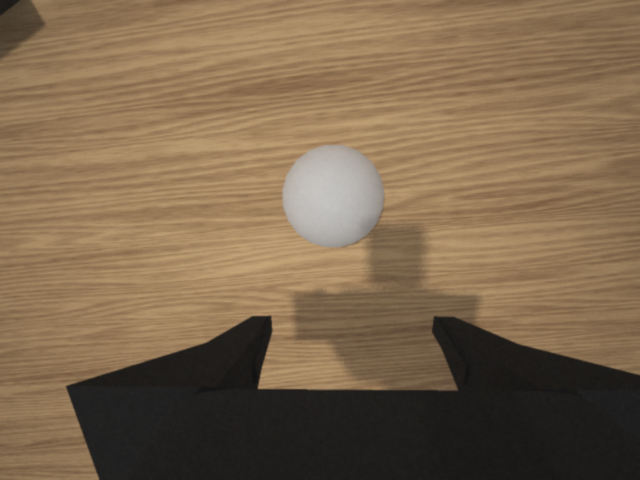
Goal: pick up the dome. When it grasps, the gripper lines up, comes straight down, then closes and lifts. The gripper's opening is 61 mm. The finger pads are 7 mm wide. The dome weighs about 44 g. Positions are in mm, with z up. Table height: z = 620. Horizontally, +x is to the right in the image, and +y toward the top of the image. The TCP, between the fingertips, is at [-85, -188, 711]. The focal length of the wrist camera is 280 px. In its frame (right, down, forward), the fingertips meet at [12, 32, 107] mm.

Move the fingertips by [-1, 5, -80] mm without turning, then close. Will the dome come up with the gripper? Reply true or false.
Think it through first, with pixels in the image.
Open fingertips: [292, 245] and [386, 244]
Their height above the table: 11 mm
Way in: clear.
The fingers overlap it by 9 mm from their tips.
They only catch its edge, so the first finger pushes it aside.
Answer: false

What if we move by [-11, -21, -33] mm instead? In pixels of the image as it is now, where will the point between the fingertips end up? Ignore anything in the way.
[324, 321]

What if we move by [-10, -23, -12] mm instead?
[325, 351]

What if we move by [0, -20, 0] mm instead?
[350, 365]

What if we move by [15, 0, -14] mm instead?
[384, 305]
